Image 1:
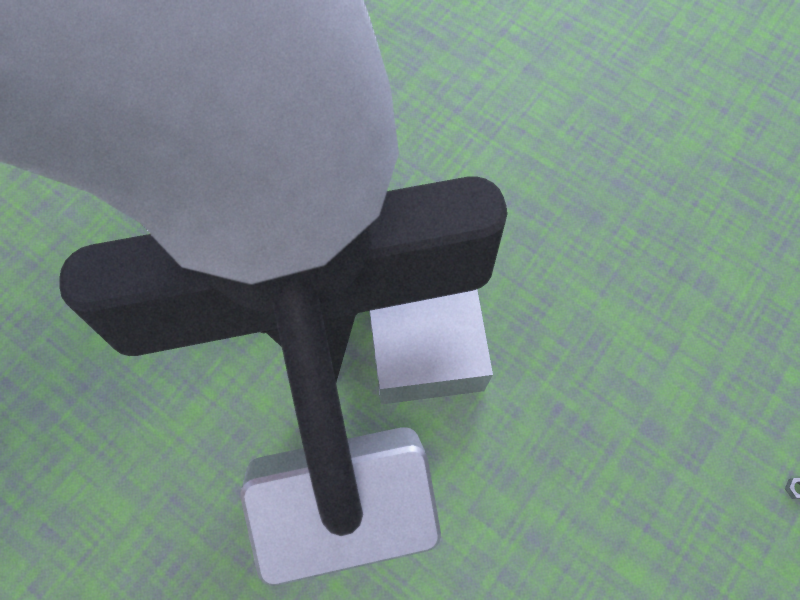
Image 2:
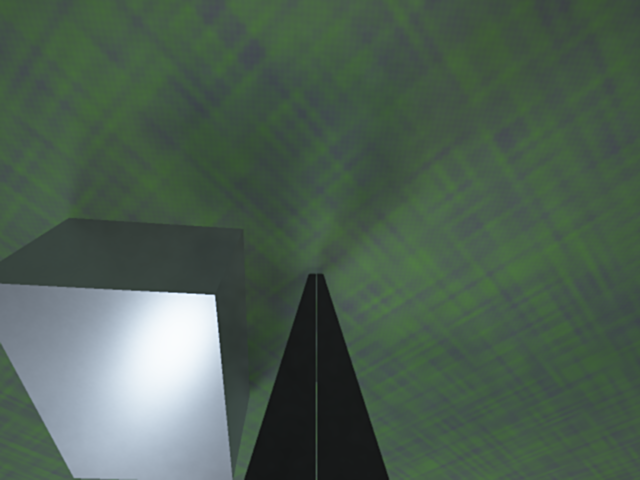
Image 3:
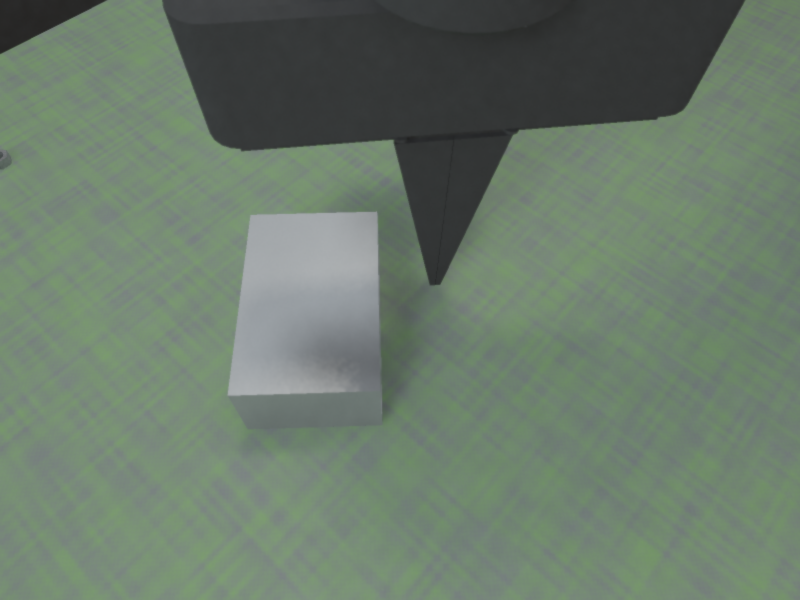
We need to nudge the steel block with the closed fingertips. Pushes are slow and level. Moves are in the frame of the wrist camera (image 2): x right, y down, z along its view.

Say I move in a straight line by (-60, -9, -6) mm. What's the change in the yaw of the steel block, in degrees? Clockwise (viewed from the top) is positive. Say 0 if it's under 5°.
-40
